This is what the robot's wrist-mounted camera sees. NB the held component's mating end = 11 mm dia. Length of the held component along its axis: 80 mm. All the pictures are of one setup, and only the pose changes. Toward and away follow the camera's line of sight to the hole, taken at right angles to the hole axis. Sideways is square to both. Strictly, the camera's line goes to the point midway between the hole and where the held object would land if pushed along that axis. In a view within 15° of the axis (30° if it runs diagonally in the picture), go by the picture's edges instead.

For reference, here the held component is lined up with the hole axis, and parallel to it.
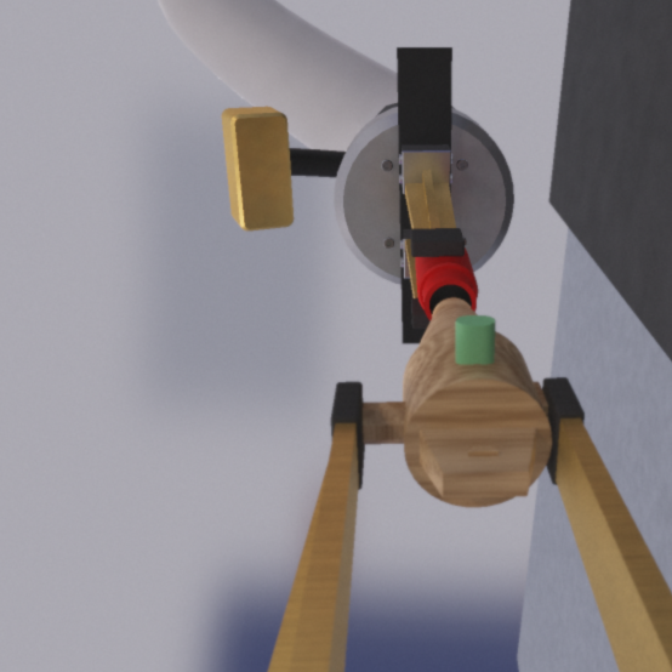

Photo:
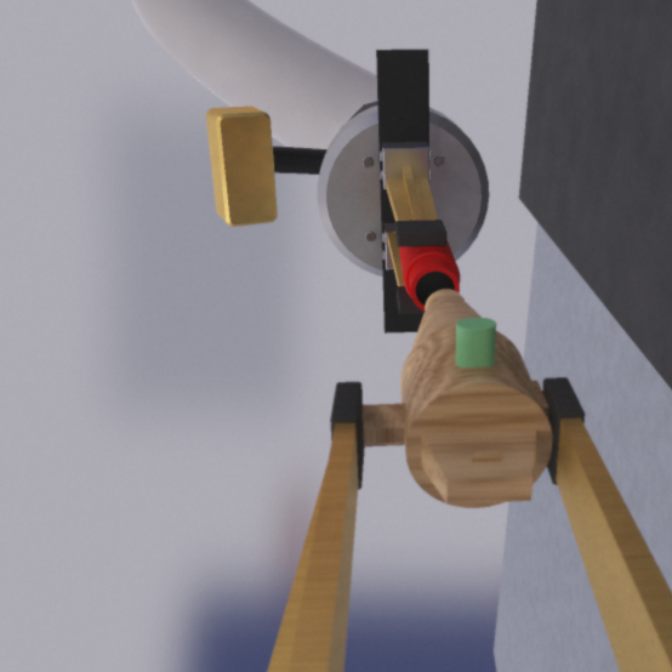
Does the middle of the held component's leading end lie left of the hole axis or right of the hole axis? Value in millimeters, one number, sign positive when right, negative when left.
1.4
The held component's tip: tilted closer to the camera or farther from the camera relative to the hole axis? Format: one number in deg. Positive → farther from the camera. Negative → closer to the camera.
-2
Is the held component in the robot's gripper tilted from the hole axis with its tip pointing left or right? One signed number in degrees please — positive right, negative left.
1
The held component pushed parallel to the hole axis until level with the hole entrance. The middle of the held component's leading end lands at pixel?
[436, 276]

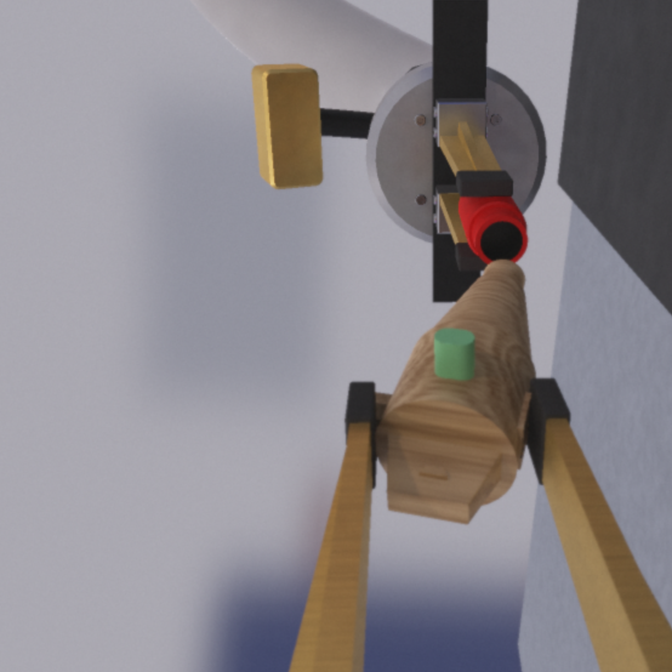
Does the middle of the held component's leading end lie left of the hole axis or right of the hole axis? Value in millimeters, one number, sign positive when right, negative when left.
-3.0
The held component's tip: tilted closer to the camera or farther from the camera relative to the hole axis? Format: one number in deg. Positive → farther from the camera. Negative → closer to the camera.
-4
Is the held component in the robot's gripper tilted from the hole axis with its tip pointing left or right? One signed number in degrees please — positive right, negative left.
20
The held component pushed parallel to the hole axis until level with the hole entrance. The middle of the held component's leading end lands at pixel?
[495, 256]
